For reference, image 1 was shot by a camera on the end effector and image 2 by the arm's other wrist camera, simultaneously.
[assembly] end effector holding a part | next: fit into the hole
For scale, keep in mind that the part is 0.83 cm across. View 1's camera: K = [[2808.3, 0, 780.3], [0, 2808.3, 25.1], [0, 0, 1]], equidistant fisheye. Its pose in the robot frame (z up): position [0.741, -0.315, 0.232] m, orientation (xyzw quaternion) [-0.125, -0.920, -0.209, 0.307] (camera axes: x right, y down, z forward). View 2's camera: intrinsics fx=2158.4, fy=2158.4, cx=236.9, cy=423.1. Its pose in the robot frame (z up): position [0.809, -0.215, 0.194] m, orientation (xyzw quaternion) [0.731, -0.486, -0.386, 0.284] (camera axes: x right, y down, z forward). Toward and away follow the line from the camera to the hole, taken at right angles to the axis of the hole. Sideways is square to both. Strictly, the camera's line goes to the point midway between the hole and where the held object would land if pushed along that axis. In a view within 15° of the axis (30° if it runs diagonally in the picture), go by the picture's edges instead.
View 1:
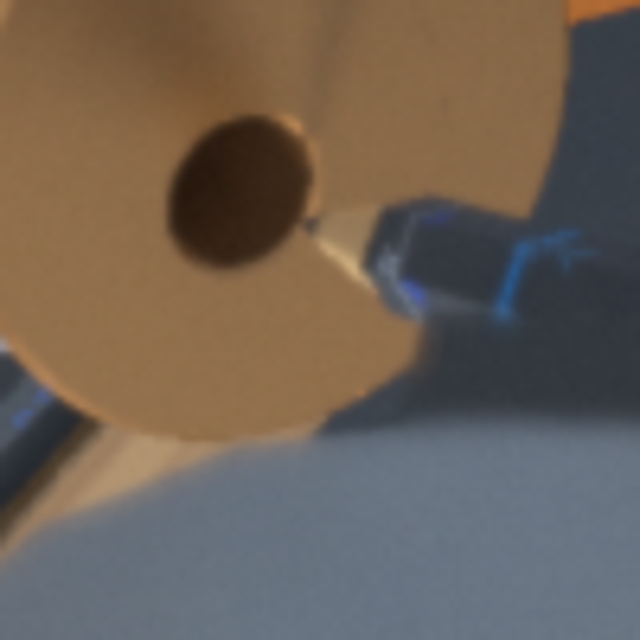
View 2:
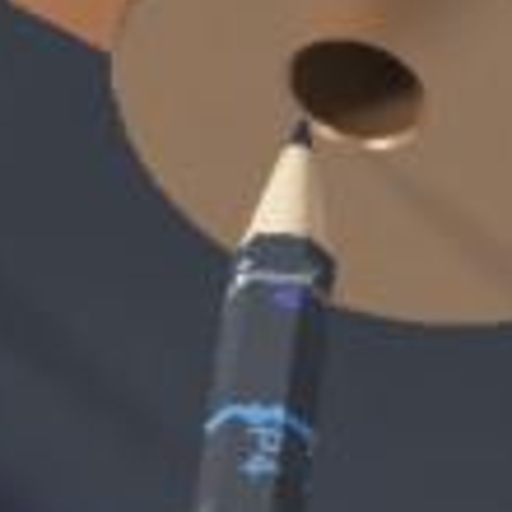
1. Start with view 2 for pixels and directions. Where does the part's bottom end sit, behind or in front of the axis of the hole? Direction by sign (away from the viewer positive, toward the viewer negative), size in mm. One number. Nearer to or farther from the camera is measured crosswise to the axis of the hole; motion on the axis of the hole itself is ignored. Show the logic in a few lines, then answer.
View 2: leading end at x=303, y=122, hole at x=355, y=95
View 1: leading end at x=306, y=224, hole at x=244, y=195
Let g be the gap along the axis, d the offset away from view 2's camera, and s the offset to the right in view 2
s ≈ -3.2 mm
In view 2 it looks 3.5 mm out along the axis: 0.74 g + 0.67 d + 0.01 s = 3.5
In view 1 it looks -1.0 mm across the axis (down is positive): -0.84 d - 0.54 s = -1.0
Solving: g = 1.8 mm, d = 3.2 mm
=> 3.2

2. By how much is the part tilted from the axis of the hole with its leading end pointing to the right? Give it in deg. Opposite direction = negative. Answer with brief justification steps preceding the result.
Leading end at x=303, y=122
30 mm back along its center line: x=258, y=450
If it were straight, that would be at x=195, y=409
The difference has a component of 73.4 px to the right
At about 13.27 px/mm, that's 73.4 / 13.27 = 5.5 mm
Its rear end leans asin(5.5 / 30) = 11° that way, so its leading end points to the left
=> -11

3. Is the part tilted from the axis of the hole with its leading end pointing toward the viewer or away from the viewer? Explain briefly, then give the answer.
If it were straight, the part would be seen about 49° from end-on
It's seen about 56° from end-on
Its rear end leans 56 - 49 = 7° away from the viewer, so its leading end points toward the viewer
=> Toward

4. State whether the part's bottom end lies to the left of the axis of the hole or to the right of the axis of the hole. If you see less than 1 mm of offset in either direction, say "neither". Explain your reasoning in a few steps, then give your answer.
Leading end at x=303, y=122, hole at x=355, y=95
Gap along the axis ≈ 1.9 mm
Pushed straight in, it lands at x=309, y=106
Its miss has a component of 38.8 px to the left
Scale that way ≈ 12.2 px/mm
Offset = 38.8 / 12.2 = 3.2 mm
=> Left
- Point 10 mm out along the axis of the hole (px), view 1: x=315, y=248
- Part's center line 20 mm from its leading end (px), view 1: x=473, y=272
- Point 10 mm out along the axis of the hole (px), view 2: x=322, y=185
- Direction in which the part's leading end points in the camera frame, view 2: [0.13, -0.89, 0.43]
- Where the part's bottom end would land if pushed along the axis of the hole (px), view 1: x=293, y=214

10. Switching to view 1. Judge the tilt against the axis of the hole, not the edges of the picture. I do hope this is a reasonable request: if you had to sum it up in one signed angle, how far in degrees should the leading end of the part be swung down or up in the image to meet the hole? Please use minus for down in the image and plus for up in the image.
+11°

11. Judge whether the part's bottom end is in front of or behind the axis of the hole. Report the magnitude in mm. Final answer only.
Behind, 4.4 mm

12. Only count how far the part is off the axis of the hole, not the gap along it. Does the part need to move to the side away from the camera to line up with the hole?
No
